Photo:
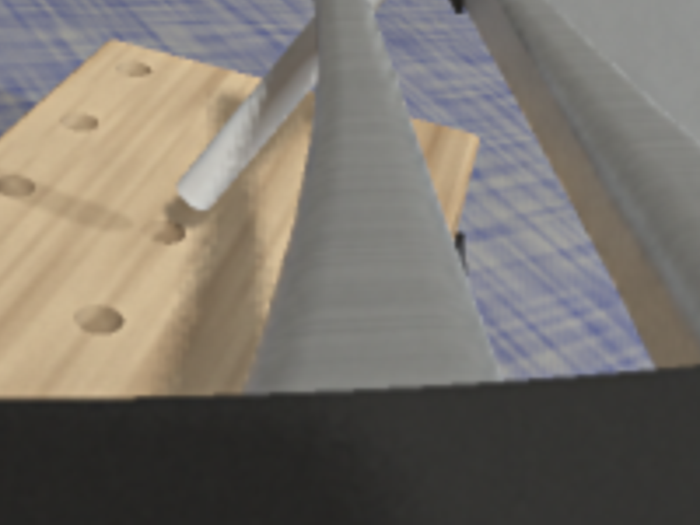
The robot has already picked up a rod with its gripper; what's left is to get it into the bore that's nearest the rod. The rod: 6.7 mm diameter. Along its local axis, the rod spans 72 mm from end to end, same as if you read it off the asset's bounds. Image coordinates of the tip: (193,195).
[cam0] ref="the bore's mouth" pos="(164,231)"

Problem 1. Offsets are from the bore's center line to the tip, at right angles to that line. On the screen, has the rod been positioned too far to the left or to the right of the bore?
It has been positioned too far to the right.
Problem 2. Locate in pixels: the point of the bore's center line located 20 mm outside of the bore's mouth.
(178,126)
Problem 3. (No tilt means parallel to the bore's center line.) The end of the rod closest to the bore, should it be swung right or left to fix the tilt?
It should be swung right.
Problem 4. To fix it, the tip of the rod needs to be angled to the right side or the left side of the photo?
It needs to be angled to the right side.
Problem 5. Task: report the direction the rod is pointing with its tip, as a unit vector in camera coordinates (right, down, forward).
[-0.59, 0.74, 0.34]
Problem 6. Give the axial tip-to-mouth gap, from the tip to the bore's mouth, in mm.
9.2 mm
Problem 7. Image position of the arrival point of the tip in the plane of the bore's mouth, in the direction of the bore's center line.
(186,243)
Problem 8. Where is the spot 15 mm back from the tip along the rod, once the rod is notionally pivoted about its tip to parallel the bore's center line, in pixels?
(205,113)
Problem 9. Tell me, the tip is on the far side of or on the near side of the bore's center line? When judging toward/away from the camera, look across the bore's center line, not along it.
Near side
